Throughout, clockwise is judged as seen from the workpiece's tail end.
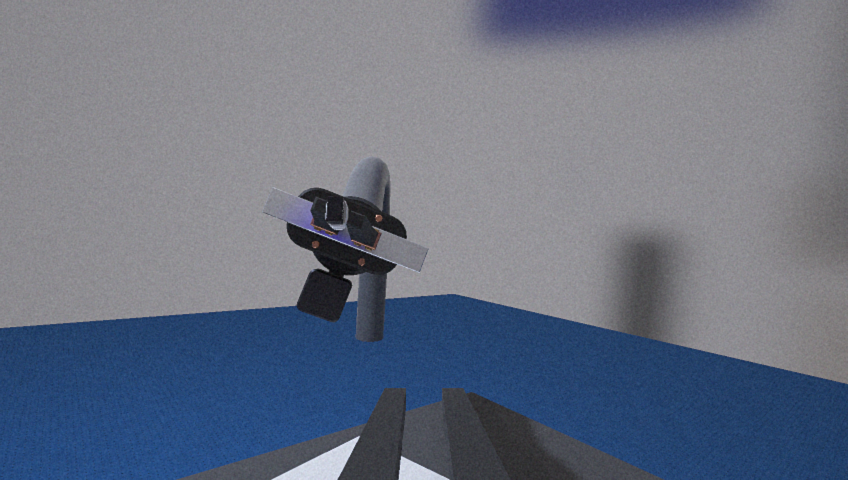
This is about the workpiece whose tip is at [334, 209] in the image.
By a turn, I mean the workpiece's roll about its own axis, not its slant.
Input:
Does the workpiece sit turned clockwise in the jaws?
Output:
Yes

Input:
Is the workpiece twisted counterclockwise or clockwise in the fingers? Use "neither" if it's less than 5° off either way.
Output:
Clockwise
